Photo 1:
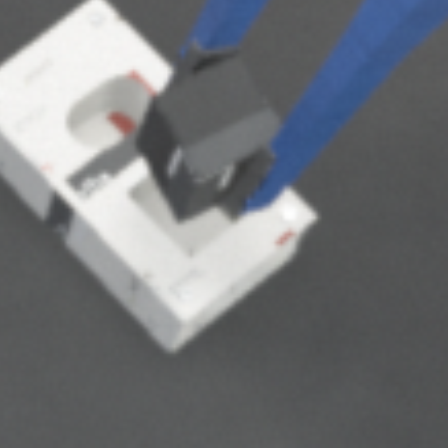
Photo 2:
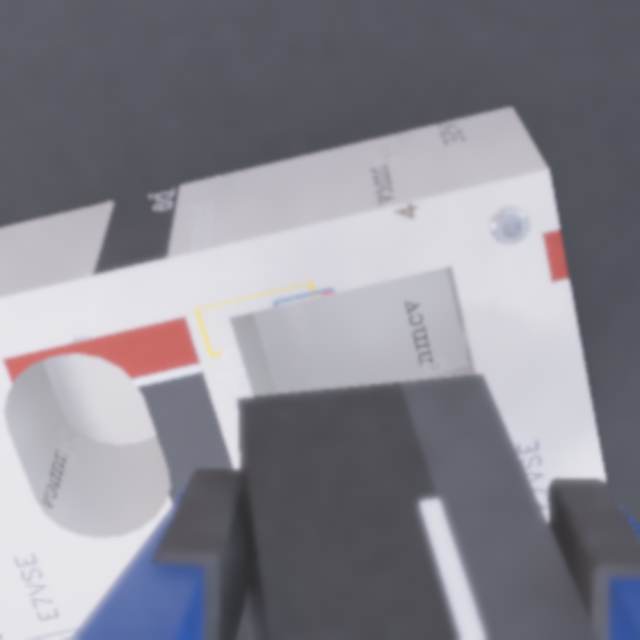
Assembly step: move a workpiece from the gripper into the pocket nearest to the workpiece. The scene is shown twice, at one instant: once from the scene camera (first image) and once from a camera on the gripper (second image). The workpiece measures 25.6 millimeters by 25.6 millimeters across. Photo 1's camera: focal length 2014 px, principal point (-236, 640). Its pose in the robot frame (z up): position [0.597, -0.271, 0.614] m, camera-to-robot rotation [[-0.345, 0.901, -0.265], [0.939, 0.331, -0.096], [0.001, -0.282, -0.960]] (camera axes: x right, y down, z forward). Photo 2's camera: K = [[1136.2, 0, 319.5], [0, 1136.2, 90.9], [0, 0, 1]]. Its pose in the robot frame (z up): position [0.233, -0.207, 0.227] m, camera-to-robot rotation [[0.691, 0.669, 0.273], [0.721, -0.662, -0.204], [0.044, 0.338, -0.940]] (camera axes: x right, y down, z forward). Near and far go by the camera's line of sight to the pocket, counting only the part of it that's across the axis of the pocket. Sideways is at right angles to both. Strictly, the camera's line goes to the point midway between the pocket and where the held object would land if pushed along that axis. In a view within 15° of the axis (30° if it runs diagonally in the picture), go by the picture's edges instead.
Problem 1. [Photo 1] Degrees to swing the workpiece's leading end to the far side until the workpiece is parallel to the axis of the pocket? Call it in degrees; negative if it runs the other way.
-9
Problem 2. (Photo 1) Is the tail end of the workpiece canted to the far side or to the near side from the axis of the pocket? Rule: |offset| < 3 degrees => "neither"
near side
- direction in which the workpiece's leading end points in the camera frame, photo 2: [-0.16, -0.44, 0.89]
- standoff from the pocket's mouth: 15.0 mm
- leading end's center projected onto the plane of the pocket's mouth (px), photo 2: (347, 391)
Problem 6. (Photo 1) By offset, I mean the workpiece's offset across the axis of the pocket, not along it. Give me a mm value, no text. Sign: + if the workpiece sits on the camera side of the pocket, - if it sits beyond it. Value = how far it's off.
-0.9
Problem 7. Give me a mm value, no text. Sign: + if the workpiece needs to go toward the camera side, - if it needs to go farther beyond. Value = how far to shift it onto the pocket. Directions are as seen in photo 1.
0.9
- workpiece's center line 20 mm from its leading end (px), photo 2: (397, 632)
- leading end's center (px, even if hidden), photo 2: (357, 472)
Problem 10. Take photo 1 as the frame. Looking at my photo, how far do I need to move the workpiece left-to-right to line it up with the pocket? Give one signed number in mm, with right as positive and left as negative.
+2.0 mm
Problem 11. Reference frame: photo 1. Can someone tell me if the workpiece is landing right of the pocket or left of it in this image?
It's landing left of it.
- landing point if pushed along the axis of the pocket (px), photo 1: (186, 192)
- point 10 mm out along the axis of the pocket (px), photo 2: (372, 438)
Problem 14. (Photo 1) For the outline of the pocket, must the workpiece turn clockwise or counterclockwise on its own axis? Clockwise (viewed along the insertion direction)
counterclockwise
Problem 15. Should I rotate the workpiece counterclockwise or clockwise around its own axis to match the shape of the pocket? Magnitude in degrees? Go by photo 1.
counterclockwise, 13 degrees
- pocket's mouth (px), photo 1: (192, 197)
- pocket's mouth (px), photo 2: (365, 386)
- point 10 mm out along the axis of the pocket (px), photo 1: (199, 179)
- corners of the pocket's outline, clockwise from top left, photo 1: (124, 191), (194, 137), (260, 203), (189, 259)
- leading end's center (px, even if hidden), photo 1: (197, 165)
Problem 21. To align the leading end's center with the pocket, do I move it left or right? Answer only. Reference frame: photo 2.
right
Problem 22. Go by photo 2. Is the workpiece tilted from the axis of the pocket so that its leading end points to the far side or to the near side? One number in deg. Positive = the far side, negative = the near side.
-7
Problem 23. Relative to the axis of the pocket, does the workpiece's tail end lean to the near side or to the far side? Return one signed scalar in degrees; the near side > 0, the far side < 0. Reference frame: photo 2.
-7
